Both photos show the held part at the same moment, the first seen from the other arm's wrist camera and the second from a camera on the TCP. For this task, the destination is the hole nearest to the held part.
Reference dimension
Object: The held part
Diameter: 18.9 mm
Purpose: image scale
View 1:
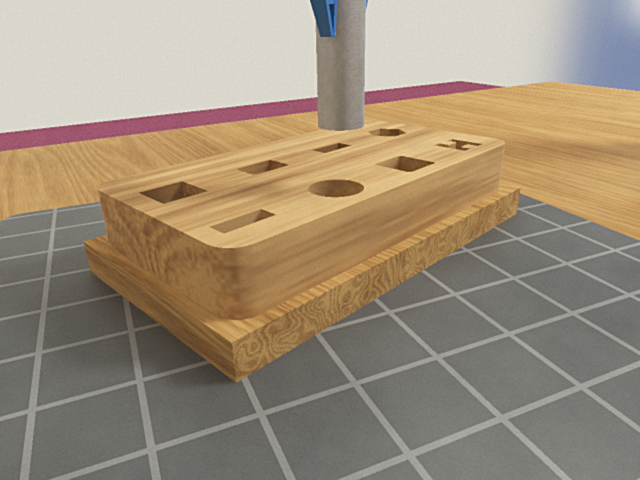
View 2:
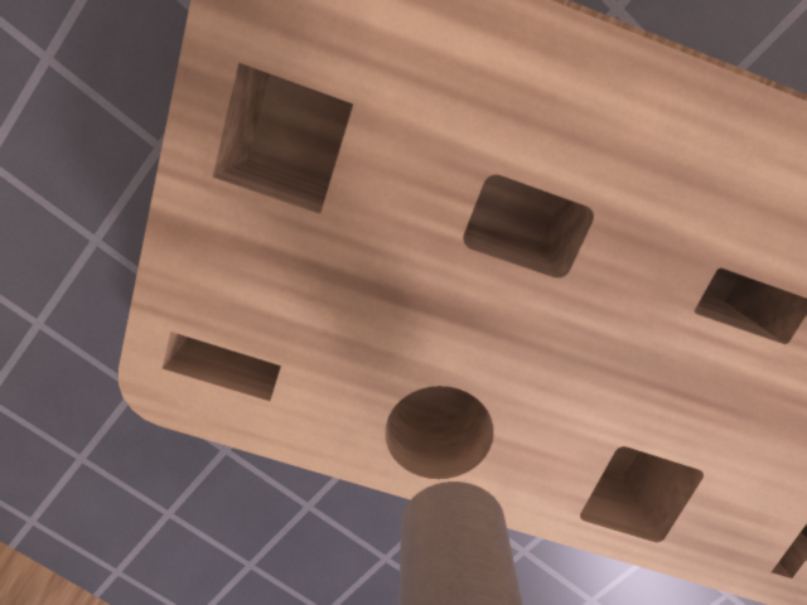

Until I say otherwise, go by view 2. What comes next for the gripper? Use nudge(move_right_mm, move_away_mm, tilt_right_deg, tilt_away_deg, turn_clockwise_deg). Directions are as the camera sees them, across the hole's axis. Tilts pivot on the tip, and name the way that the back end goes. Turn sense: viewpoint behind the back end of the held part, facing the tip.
nudge(-1.3, -2.0, 0, 0, 0)
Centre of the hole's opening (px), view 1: x=336, y=187
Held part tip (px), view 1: x=341, y=125
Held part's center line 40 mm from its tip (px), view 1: x=340, y=19
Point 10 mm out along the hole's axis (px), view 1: x=335, y=165
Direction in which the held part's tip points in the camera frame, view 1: [0.02, 0.91, 0.41]
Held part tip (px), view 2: x=453, y=524
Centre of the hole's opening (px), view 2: x=439, y=434
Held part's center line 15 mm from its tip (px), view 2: x=459, y=590
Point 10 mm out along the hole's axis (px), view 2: x=441, y=461
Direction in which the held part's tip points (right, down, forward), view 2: [0.01, -0.35, 0.93]
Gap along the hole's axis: 26.4 mm
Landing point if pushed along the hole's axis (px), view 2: x=445, y=441
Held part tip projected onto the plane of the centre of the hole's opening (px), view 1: x=341, y=187
